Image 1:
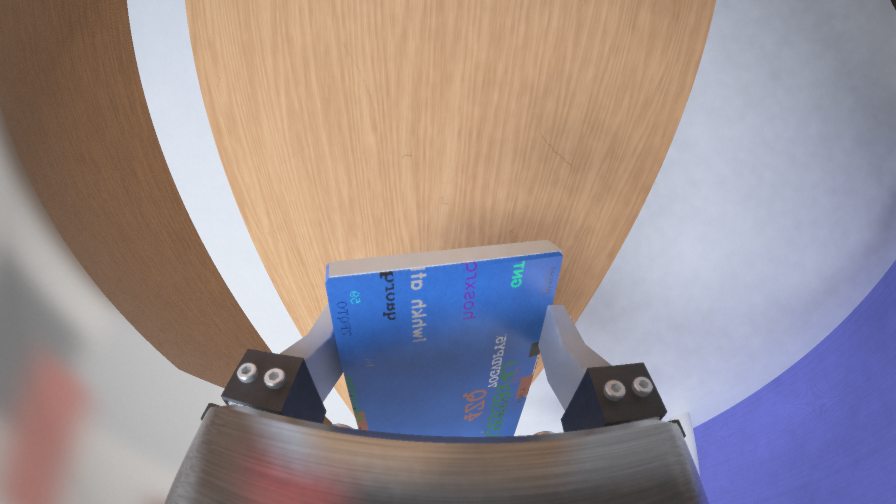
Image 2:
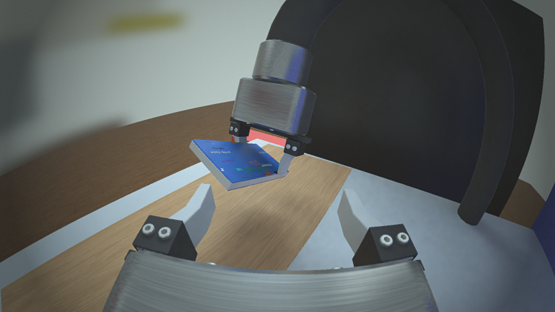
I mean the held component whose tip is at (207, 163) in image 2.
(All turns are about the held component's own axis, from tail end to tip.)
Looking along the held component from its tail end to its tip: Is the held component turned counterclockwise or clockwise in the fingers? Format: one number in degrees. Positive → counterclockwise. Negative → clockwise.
18.9

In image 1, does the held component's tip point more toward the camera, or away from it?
away
